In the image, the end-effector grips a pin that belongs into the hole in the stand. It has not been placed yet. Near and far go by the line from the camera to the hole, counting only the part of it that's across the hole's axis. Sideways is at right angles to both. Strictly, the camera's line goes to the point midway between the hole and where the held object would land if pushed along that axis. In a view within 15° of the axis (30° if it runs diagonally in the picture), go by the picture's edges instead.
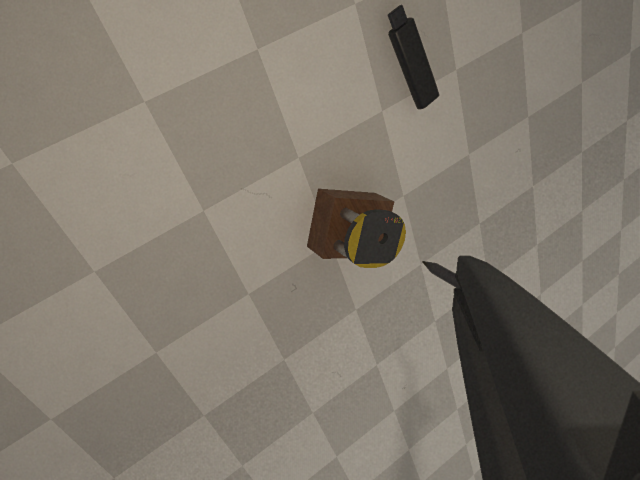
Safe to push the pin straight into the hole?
Yes. It's lined up and straight, so push it straight in.
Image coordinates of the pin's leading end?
[422, 261]
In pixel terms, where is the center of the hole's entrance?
[383, 238]
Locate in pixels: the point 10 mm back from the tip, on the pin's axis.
[440, 271]
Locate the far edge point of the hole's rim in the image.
[386, 240]
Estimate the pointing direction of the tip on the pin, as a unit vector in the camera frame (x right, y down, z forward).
[-0.49, -0.35, 0.80]
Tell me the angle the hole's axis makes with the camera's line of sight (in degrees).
44°
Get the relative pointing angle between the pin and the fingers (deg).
31°
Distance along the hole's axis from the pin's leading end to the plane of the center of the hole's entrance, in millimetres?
26.1 mm
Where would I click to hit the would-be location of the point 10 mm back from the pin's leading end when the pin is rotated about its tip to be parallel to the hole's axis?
[440, 271]
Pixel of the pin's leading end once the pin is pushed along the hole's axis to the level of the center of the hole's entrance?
[383, 239]
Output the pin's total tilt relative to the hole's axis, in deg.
0°
